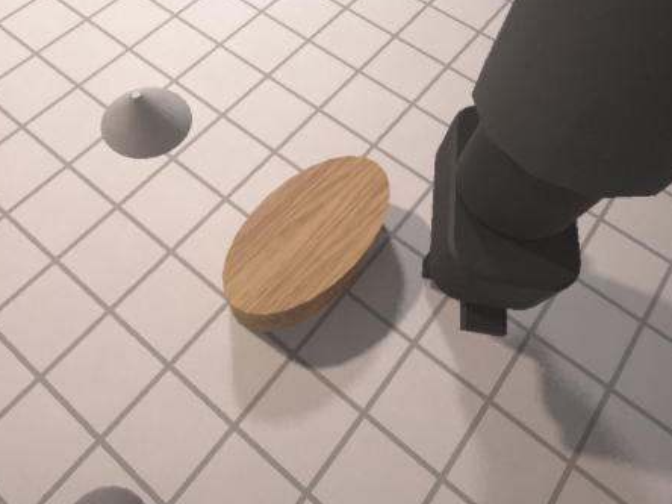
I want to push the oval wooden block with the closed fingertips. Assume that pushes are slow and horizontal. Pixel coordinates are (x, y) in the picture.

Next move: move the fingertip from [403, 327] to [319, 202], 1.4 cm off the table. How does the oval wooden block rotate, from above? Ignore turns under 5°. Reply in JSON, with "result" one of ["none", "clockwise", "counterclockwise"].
{"result": "counterclockwise"}

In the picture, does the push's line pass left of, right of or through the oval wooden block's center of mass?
Right of it
